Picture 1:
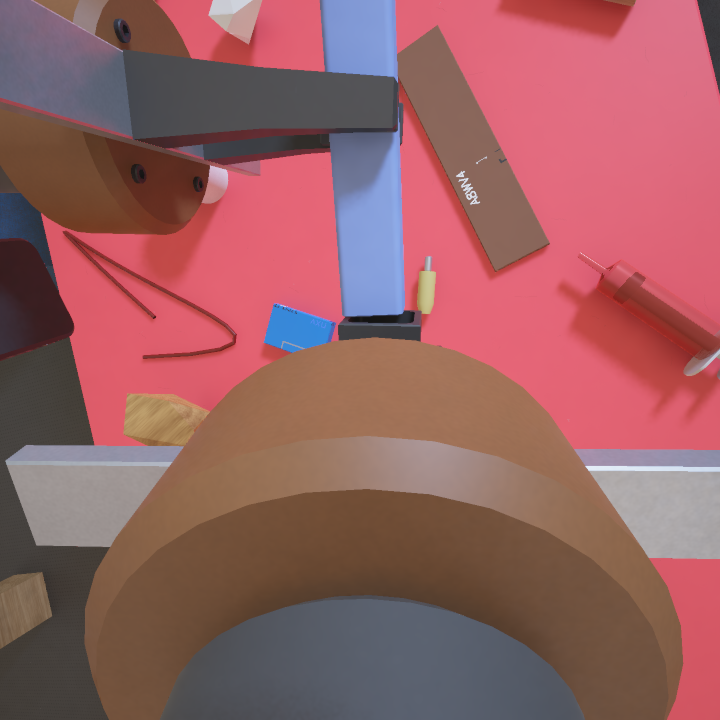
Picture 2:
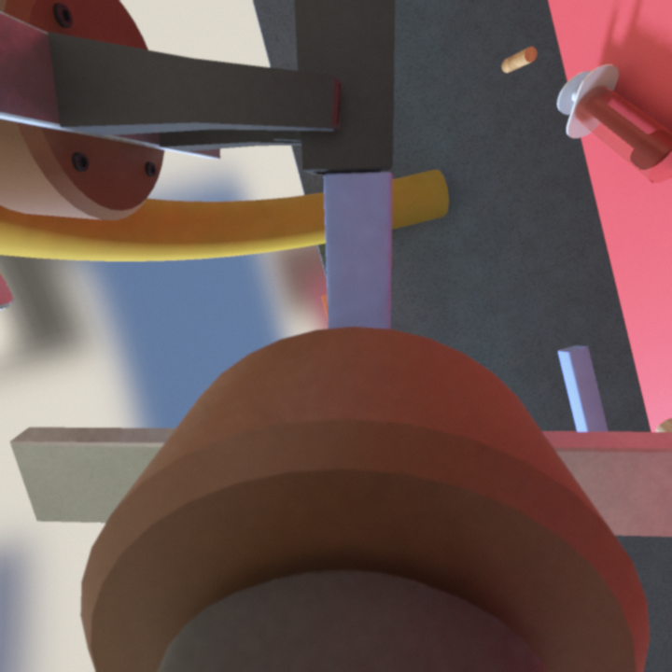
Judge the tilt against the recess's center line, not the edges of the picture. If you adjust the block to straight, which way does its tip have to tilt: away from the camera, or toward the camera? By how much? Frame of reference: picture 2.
Toward the camera, 3 degrees

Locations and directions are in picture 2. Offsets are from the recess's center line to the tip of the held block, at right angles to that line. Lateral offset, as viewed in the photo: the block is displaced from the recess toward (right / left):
Right

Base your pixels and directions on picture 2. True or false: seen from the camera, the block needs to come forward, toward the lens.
False
